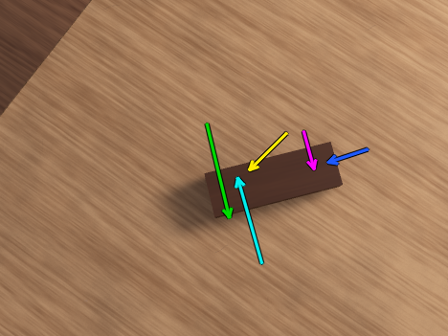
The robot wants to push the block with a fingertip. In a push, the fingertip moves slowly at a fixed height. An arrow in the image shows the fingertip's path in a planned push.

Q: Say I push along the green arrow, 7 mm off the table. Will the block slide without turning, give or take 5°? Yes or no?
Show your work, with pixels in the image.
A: The push goes from (206, 124) to (229, 217).
In the image, it goes mostly down.
The center of mass is at (273, 180).
The push's line passes left of the center of mass.
Pushing down, left of the center of mass, turns it counterclockwise.
Answer: No
